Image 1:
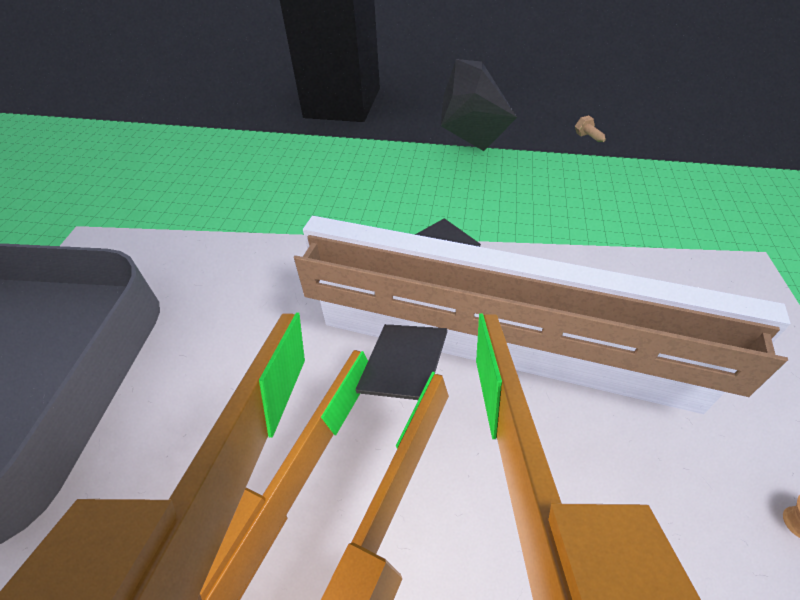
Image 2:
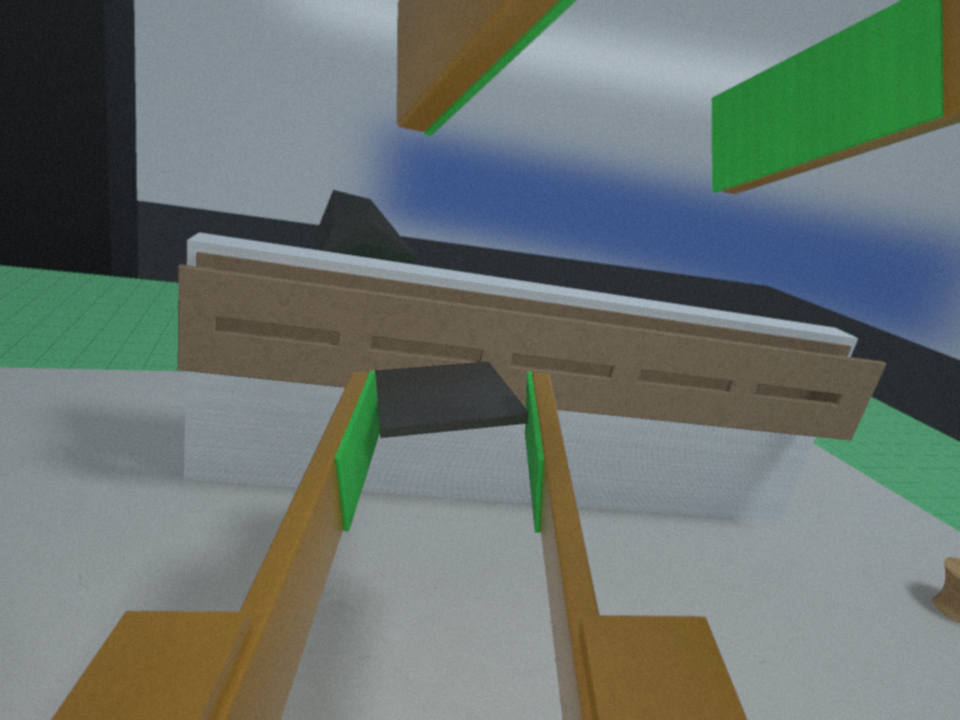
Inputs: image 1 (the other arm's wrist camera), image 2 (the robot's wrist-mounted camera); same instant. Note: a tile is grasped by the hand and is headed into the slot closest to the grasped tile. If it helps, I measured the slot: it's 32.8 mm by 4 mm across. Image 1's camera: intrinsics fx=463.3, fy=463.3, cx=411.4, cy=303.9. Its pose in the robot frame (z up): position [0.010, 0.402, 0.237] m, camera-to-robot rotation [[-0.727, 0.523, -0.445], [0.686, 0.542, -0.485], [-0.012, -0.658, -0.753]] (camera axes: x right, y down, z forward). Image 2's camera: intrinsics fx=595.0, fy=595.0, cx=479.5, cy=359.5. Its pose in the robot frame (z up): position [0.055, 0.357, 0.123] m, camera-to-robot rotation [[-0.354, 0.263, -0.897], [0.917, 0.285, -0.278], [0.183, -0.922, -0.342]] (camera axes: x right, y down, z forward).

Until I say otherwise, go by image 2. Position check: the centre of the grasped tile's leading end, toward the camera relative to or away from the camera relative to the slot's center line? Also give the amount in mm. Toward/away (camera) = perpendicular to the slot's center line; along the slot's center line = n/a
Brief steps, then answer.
Image 2: leading end at (432, 369), slot at (427, 350)
Image 1: leading end at (415, 327), slot at (423, 305)
Let g be the gap along the axis, d the offset away from image 2's camera, and s the offset to the right in image 2
s ≈ 0.3 mm
In image 2 it looks 5.5 mm out along the axis: 0.36 g + 0.93 d = 5.5
In image 1 it looks 11.2 mm out along the axis: 0.77 g + 0.54 d - 0.34 s = 11.2
Solving: g = 14.5 mm, d = 0.3 mm
So: away, 0.3 mm
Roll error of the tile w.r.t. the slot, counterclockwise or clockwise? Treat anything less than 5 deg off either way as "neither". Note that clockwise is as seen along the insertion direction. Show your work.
Across its leading end, its midline runs from (374, 374) to (488, 365)
Matched to the slot, that would run from (374, 363) to (487, 375)
So it's rolled about 11° counterclockwise
So: counterclockwise
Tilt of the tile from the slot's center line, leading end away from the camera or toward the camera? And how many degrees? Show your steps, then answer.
If it were straight, the tile would be seen about 23° from end-on
It's seen about 18° from end-on
Its tail end leans 23 - 18 = 5° toward the camera, so its leading end points away from the camera
So: away, 5 deg
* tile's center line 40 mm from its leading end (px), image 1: (391, 393)
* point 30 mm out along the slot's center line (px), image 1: (405, 352)
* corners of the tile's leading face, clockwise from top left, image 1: (384, 323), (447, 327), (447, 331), (385, 327)
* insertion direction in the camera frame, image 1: [0.29, -0.72, 0.63]
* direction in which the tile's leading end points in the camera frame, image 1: [0.26, -0.65, 0.72]
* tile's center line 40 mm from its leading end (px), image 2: (455, 423)
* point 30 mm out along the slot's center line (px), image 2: (435, 393)
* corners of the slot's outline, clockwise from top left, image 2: (372, 337), (482, 350), (480, 362), (370, 349)
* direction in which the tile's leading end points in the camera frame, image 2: [-0.20, -0.26, 0.94]
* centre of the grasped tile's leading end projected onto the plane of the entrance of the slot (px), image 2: (428, 350)
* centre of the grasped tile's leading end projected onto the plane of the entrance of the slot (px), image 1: (423, 305)
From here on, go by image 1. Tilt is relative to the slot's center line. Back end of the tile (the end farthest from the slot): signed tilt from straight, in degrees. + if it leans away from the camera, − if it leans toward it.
-7°
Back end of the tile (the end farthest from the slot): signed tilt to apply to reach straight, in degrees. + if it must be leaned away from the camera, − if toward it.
7°
